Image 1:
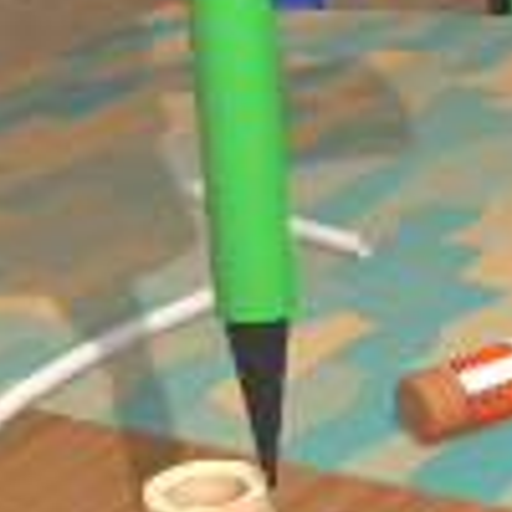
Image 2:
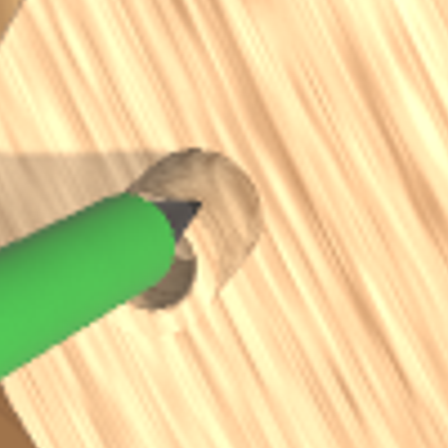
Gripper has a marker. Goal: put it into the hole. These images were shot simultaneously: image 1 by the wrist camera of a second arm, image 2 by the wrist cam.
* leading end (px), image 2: x=196, y=204
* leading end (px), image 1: x=271, y=487
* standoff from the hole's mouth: 2.1 mm
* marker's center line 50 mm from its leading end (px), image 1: x=239, y=132
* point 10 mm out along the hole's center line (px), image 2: x=127, y=287
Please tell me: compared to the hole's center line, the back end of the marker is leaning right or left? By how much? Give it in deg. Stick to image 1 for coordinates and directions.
right, 3°
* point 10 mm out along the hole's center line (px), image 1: x=196, y=423
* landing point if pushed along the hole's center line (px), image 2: x=200, y=201
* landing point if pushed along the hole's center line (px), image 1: x=273, y=501
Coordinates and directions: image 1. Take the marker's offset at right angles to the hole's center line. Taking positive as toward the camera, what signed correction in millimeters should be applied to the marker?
-6.2 mm
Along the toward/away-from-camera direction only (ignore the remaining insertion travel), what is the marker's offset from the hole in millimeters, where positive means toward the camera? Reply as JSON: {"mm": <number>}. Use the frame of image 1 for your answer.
{"mm": 6.2}
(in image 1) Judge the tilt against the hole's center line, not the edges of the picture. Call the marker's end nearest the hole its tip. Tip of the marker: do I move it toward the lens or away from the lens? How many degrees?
Away from the lens, 5°
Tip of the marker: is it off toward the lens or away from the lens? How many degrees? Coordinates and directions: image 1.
Toward the lens, 5°
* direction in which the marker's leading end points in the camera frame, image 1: [0.11, 0.98, 0.14]
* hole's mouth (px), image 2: x=147, y=266
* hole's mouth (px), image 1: x=206, y=488
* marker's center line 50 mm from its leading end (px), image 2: x=44, y=288
